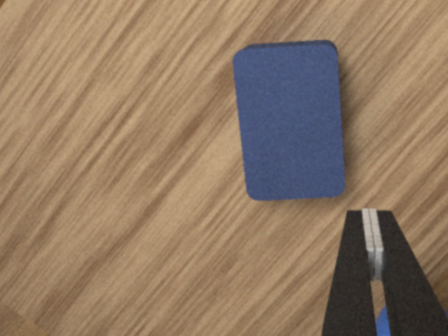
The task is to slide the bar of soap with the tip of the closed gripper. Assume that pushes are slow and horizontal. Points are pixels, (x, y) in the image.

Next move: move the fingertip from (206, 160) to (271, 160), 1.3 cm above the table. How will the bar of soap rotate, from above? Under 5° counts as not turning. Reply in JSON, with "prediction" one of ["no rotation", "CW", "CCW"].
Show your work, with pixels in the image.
In the image, it goes mostly right.
The center of mass is at (292, 119).
The push's line passes below the center of mass.
Pushing right, below the center of mass, turns it counterclockwise.
Answer: {"prediction": "CCW"}
